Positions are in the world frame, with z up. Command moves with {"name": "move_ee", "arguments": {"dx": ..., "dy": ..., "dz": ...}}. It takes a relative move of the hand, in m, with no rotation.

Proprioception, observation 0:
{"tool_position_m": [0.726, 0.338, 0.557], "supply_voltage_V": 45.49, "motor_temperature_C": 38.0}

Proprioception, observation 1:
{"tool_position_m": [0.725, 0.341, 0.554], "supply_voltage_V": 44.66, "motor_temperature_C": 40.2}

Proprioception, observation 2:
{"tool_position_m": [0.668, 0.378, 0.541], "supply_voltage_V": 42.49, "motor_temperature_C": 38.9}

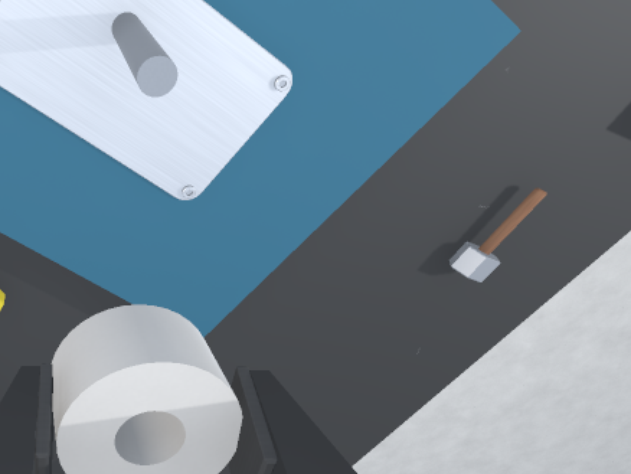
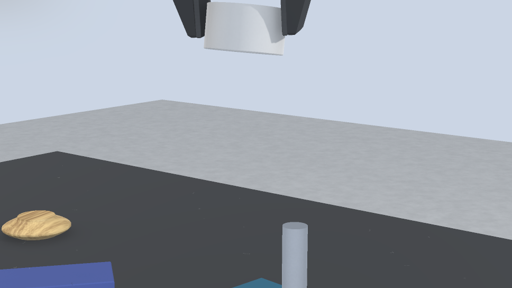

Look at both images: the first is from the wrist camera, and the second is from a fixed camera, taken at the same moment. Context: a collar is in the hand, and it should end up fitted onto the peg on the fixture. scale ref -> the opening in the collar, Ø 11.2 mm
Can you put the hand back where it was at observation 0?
{"name": "move_ee", "arguments": {"dx": 0.058, "dy": -0.040, "dz": 0.016}}
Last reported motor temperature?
38.9 C
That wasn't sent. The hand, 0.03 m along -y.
{"name": "move_ee", "arguments": {"dx": 0.000, "dy": -0.030, "dz": 0.000}}
